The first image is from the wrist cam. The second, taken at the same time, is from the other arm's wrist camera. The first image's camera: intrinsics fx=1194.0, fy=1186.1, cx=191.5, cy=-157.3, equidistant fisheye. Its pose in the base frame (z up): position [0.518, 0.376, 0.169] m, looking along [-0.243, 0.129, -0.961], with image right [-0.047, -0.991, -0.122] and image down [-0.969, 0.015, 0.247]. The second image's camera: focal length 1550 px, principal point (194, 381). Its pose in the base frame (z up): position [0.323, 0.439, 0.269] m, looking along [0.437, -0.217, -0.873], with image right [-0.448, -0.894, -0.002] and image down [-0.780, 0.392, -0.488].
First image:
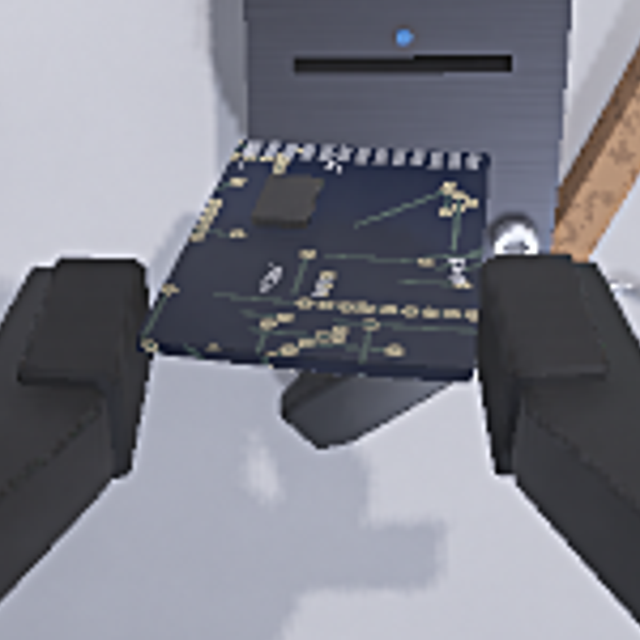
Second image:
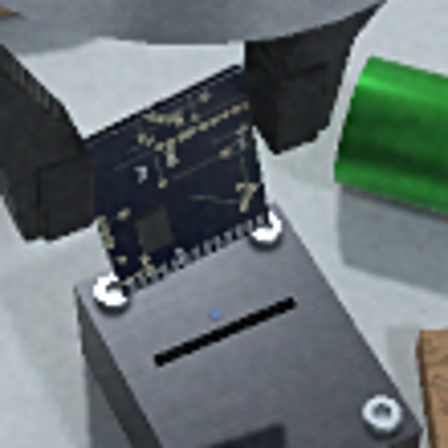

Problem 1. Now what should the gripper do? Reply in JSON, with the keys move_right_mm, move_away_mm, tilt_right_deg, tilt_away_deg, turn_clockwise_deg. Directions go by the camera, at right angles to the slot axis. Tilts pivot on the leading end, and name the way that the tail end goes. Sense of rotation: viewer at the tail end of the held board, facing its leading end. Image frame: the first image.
{"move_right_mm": 5.2, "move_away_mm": 1.6, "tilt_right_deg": 7, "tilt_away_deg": 4, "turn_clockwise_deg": 0}
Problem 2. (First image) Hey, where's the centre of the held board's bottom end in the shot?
(364, 153)
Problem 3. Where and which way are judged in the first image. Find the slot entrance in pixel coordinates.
(402, 65)
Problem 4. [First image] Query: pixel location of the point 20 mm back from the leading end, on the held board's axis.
(337, 242)
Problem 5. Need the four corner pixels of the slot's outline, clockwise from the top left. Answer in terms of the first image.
(293, 57), (512, 54), (511, 71), (293, 74)
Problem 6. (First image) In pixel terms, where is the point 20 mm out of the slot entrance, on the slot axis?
(409, 137)
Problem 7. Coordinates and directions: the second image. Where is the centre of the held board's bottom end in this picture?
(196, 257)
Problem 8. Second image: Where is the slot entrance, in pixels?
(225, 331)
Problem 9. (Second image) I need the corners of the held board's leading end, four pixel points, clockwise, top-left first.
(120, 291), (266, 217), (271, 224), (124, 298)
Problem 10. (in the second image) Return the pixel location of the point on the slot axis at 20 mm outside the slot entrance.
(227, 271)
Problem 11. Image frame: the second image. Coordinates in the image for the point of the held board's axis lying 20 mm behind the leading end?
(177, 188)
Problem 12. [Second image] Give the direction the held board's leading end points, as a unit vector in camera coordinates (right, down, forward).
[0.15, 0.47, 0.87]
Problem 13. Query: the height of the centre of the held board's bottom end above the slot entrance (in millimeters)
26.0 mm
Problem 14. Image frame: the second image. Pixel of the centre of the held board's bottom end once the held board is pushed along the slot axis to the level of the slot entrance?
(196, 337)
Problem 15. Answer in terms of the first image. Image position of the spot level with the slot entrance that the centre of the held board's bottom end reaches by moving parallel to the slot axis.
(362, 56)
